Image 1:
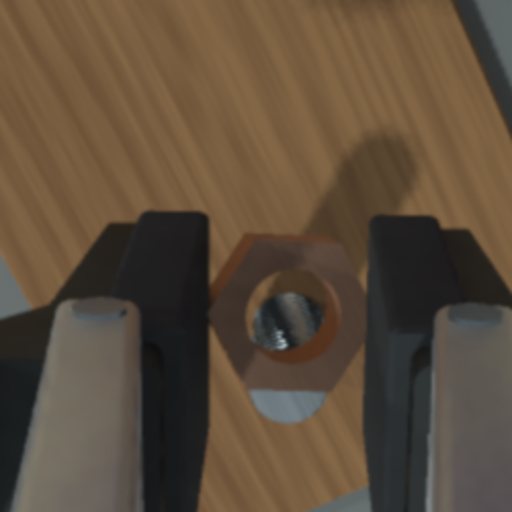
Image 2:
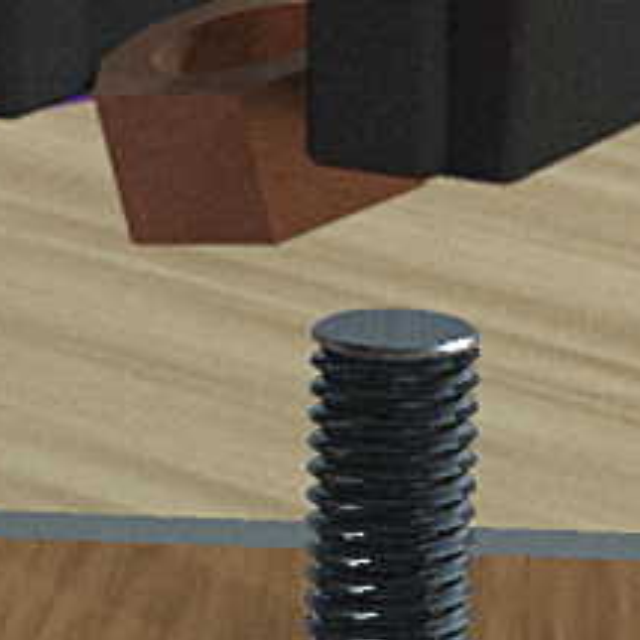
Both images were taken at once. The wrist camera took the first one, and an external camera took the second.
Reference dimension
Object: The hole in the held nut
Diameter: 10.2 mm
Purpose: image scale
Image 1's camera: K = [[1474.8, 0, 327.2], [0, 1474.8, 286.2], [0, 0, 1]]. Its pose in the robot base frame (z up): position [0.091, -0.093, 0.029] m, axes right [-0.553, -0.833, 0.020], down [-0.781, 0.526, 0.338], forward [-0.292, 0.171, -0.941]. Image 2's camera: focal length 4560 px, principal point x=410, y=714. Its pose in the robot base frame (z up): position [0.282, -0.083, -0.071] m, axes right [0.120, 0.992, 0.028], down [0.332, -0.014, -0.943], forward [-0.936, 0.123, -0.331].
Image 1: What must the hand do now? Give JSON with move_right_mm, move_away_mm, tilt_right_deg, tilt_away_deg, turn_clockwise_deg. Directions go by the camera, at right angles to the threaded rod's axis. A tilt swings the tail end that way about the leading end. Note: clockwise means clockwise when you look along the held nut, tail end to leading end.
{"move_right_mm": 1.0, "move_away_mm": 15.0, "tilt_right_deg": -9, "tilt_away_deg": 12, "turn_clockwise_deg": 0}
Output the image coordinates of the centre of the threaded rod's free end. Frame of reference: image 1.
x=288, y=388
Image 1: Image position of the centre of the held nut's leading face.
x=281, y=305
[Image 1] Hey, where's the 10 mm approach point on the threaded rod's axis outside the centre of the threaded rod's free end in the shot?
x=287, y=423
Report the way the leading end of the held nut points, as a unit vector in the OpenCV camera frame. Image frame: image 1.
[-0.19, -0.13, 0.97]
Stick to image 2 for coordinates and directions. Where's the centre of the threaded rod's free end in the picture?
x=395, y=327
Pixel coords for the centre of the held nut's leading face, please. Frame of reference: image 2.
x=283, y=187
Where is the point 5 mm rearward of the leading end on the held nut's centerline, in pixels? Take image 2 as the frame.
x=262, y=100
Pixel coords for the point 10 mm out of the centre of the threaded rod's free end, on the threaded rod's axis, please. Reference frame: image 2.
x=400, y=155
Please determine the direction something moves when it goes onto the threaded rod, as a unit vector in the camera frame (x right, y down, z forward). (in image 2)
[-0.03, 0.94, 0.33]
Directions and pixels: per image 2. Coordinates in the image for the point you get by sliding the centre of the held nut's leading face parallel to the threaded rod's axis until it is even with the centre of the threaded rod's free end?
x=280, y=387
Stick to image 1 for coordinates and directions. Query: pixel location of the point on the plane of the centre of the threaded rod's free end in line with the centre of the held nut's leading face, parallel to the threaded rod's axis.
x=282, y=273
